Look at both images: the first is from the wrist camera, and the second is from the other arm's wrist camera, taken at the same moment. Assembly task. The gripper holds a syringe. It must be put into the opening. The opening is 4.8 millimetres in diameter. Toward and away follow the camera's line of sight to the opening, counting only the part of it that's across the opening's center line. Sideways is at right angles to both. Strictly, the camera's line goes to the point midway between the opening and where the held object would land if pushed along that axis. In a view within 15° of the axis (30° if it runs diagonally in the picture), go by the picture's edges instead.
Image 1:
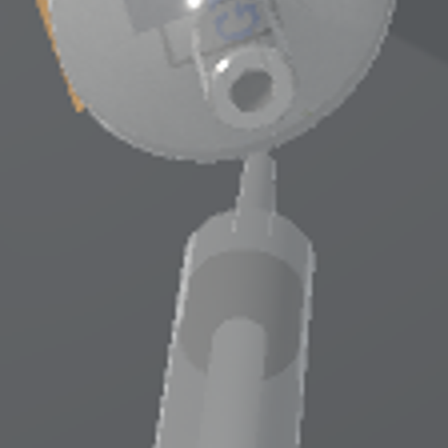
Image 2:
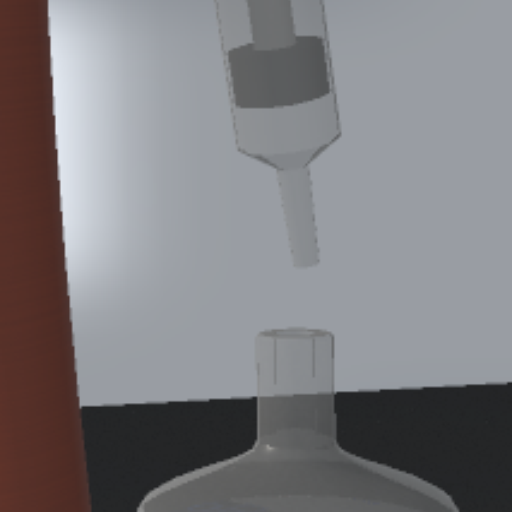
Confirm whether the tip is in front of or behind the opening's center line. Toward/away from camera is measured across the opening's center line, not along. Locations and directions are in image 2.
In front
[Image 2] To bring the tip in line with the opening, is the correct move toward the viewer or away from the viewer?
Away
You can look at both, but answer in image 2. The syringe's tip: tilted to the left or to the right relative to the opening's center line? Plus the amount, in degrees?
Right, 7°
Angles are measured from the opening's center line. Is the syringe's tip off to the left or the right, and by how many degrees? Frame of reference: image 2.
The right, 7°
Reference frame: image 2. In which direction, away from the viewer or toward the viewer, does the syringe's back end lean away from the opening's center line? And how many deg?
Toward, 13°
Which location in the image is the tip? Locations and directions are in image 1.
[260, 165]
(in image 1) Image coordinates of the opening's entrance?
[253, 91]
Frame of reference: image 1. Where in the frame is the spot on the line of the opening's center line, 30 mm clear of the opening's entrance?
[303, 240]
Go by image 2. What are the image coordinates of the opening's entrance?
[294, 333]
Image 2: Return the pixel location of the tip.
[306, 263]
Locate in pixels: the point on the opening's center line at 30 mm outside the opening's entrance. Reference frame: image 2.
[291, 85]
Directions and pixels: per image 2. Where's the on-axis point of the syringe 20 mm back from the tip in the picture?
[282, 99]
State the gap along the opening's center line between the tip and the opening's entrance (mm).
8.7 mm
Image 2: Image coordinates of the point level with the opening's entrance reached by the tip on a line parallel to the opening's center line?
[307, 337]
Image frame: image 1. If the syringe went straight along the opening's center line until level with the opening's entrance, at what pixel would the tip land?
[247, 124]
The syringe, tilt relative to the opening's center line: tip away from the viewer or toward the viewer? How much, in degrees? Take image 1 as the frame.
Toward, 3°
